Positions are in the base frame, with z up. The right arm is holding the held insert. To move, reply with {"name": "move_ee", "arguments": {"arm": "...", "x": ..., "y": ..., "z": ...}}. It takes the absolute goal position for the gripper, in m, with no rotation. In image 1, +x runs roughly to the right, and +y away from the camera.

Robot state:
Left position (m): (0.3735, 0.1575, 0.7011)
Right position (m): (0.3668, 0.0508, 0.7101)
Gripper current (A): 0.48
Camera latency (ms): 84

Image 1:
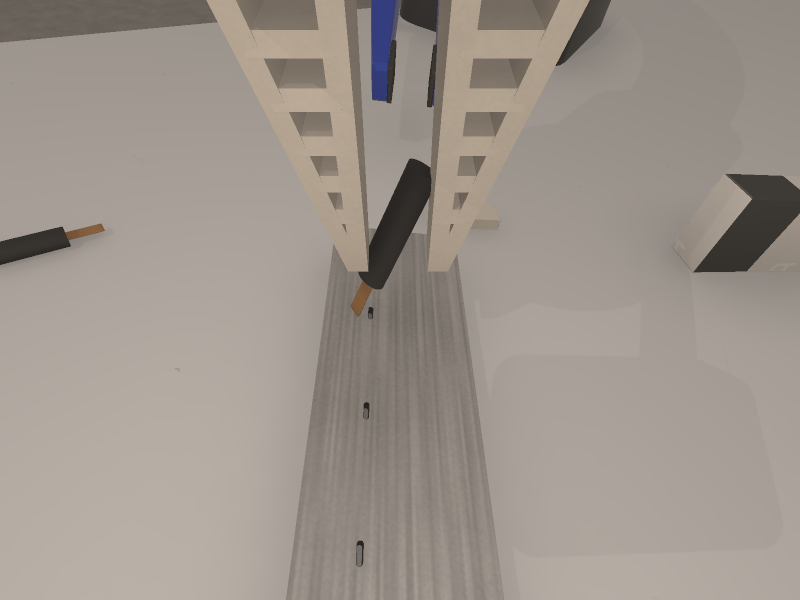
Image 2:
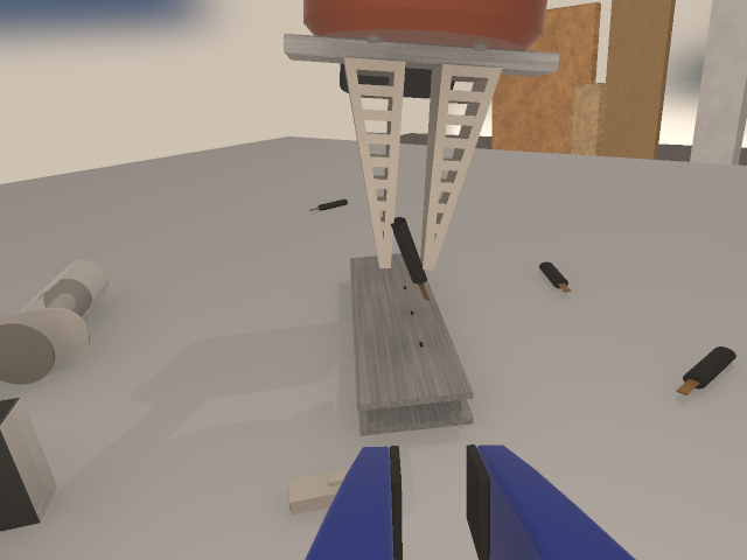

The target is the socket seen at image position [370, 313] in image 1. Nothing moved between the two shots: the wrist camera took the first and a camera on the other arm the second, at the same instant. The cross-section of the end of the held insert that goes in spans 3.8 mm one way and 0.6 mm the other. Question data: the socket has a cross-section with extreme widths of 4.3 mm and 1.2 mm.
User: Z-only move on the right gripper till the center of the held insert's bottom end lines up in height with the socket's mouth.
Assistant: {"name": "move_ee", "arguments": {"arm": "right", "x": 0.3668, "y": 0.0508, "z": 0.6965}}

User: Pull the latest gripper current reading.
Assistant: 0.48 A
